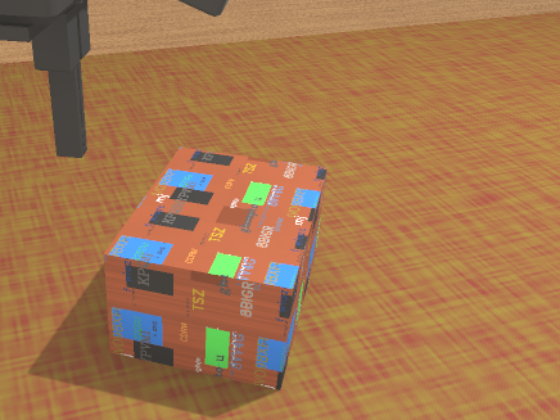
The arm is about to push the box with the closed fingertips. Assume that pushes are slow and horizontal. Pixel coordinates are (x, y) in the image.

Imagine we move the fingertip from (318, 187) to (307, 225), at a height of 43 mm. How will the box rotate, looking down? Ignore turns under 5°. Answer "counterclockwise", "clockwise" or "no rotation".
clockwise
